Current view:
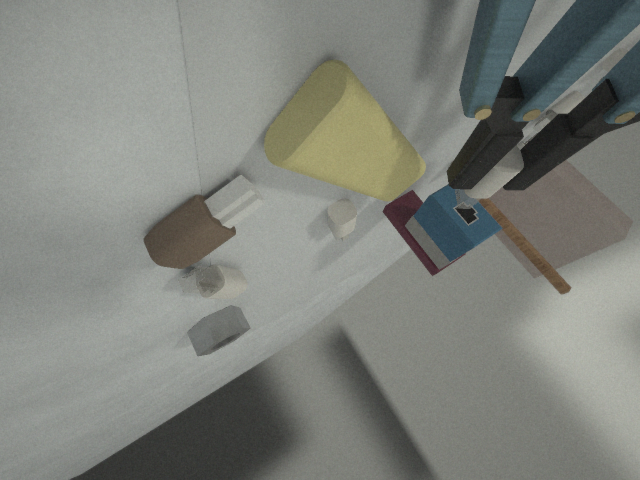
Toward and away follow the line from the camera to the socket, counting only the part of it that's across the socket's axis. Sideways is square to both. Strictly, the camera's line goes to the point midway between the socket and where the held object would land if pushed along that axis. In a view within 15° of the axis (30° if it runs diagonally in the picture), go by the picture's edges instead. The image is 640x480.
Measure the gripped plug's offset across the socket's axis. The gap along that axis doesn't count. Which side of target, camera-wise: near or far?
Near.
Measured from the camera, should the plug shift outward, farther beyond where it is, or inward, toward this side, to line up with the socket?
Outward
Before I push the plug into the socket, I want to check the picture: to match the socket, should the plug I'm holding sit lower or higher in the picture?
lower
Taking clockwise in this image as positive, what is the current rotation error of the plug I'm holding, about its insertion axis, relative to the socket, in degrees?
+33°
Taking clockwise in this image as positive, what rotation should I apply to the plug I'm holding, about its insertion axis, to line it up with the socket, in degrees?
-33°
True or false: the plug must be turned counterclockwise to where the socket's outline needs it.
True
